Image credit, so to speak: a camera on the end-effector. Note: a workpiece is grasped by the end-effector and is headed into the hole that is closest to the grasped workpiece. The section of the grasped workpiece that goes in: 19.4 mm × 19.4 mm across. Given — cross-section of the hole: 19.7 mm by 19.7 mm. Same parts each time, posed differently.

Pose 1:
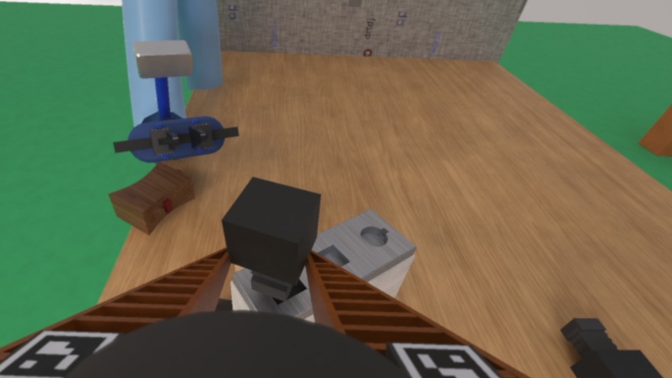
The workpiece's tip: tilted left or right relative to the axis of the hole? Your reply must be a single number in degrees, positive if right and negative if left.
3
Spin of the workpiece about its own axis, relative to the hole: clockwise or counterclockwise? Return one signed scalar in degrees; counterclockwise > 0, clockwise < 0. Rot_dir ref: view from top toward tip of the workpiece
35
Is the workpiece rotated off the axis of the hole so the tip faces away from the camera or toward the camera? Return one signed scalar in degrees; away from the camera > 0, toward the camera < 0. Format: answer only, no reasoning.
2

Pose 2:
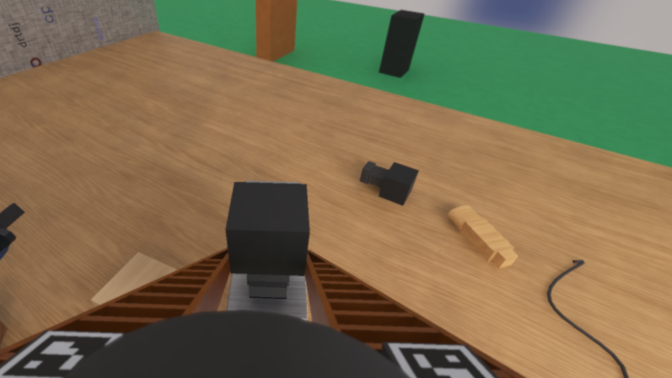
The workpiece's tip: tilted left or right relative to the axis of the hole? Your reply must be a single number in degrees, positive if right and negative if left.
0
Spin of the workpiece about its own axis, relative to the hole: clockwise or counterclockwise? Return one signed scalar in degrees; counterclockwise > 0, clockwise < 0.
0
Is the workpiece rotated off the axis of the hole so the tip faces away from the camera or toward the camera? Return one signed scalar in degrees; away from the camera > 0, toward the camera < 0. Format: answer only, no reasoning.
0

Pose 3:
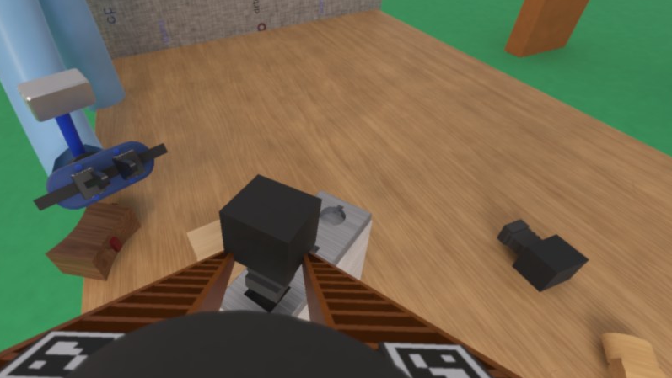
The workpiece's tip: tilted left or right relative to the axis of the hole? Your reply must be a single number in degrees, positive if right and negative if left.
-5
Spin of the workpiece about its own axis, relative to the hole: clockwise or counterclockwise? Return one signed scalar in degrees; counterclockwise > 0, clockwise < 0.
7
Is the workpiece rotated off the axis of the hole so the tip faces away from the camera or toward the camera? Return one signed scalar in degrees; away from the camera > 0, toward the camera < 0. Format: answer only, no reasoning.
-2

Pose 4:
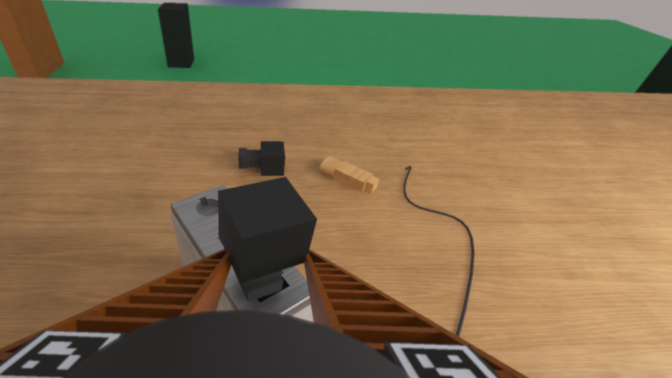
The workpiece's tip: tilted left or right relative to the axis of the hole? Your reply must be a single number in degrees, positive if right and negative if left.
-4
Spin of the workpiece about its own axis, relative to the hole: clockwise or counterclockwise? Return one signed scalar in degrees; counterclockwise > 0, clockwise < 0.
-9
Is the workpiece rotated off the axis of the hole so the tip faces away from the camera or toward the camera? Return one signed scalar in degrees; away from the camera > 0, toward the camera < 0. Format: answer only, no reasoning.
0

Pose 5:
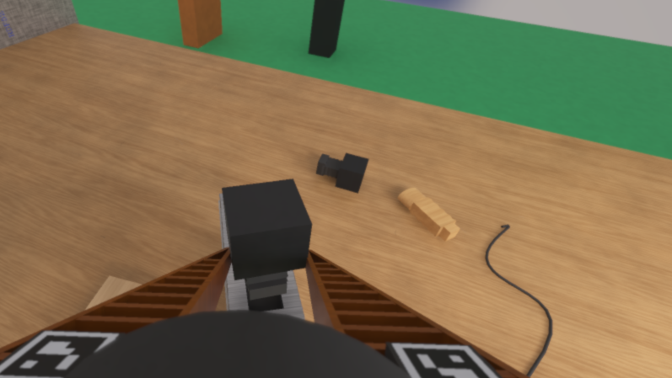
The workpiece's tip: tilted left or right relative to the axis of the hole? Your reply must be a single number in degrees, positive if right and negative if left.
2
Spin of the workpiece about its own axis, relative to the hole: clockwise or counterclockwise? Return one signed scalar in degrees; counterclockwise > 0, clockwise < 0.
3
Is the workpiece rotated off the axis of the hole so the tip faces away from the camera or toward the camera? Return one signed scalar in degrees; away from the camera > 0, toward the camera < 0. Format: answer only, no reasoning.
-2

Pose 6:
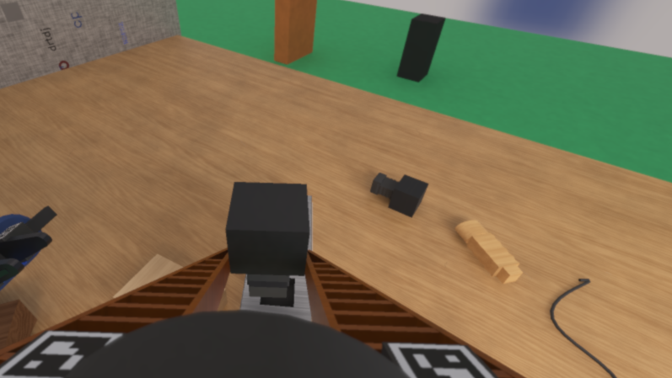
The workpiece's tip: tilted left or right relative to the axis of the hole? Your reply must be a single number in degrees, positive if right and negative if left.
0
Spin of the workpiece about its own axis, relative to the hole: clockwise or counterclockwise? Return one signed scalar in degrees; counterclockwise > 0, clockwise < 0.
3
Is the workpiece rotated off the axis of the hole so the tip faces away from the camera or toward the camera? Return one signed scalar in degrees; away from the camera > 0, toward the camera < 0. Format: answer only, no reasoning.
0
